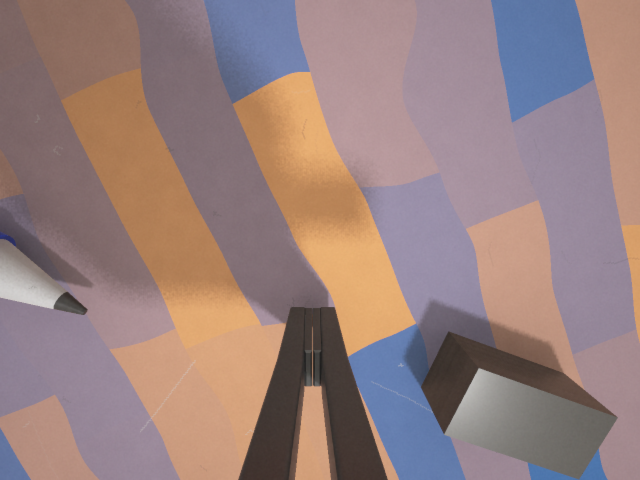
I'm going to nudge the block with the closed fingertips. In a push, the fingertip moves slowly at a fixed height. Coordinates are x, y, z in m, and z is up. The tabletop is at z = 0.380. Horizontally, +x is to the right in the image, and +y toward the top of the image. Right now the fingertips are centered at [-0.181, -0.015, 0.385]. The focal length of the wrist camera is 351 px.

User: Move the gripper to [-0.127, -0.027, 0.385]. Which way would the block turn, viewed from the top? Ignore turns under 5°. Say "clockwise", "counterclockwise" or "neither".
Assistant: clockwise

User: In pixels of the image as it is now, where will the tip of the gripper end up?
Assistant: [481, 357]

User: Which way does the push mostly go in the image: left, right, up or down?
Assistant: right
